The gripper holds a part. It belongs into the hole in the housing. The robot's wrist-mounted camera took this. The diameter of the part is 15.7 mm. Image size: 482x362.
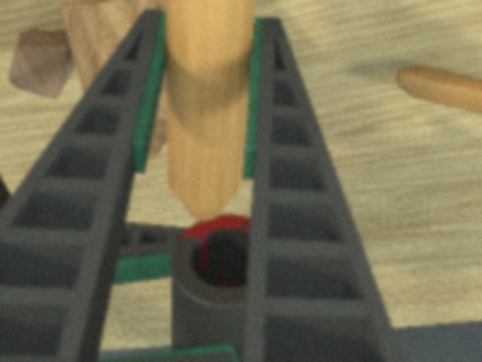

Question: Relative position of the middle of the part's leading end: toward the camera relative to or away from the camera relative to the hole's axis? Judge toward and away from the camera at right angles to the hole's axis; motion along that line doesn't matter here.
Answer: Away
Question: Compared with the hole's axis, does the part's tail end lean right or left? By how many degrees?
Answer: 0°
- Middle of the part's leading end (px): (204, 207)
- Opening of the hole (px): (228, 257)
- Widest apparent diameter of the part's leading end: 34 px
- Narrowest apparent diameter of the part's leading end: 26 px
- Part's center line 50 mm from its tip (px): (210, 19)
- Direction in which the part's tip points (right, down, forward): [-0.10, 0.83, 0.55]
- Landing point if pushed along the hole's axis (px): (203, 248)
